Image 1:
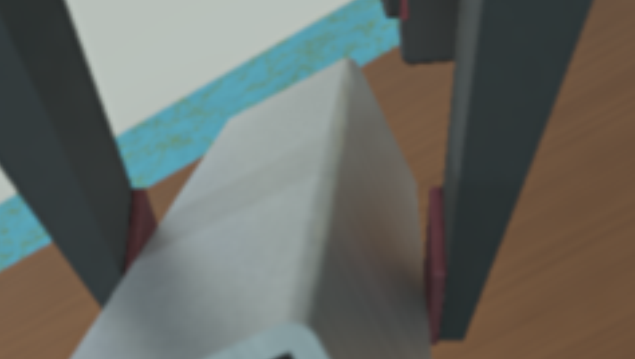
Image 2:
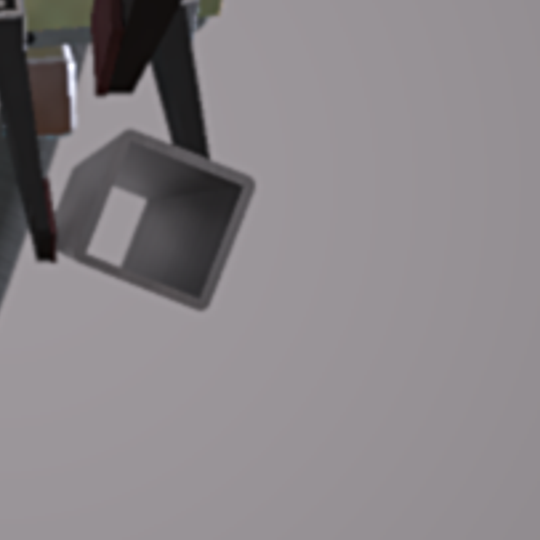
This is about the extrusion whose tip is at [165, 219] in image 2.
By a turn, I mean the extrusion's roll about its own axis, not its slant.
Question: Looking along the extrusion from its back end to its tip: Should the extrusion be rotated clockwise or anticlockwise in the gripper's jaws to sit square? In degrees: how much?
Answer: clockwise, 27 deg
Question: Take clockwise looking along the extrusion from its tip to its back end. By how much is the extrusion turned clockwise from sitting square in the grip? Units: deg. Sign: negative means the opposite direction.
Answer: 27
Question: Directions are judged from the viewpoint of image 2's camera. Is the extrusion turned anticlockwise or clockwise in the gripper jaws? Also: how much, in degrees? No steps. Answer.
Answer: clockwise, 27 deg
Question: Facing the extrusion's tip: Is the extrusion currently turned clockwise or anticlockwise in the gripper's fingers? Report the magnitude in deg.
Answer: clockwise, 27 deg
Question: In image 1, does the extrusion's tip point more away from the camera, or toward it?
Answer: away
